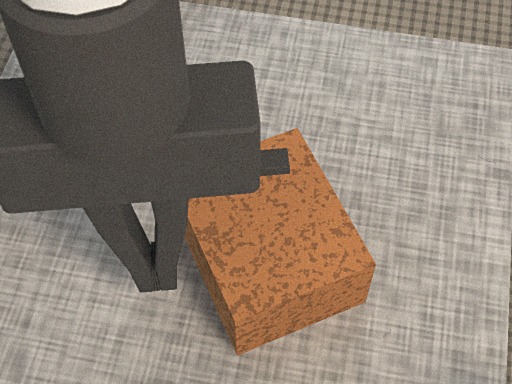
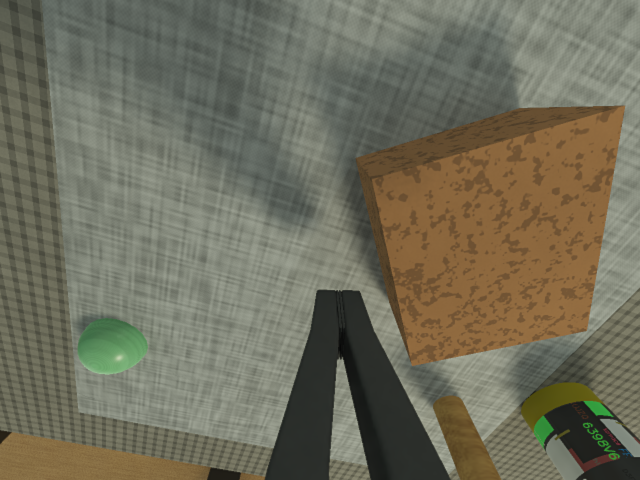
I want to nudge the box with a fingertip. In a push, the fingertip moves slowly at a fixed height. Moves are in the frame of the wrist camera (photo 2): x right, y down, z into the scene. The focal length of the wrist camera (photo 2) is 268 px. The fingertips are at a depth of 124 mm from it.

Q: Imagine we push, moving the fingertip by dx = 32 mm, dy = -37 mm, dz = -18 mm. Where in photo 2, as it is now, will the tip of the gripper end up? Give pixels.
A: [420, 221]

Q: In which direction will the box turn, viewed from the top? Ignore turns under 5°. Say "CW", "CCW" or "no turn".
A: CW
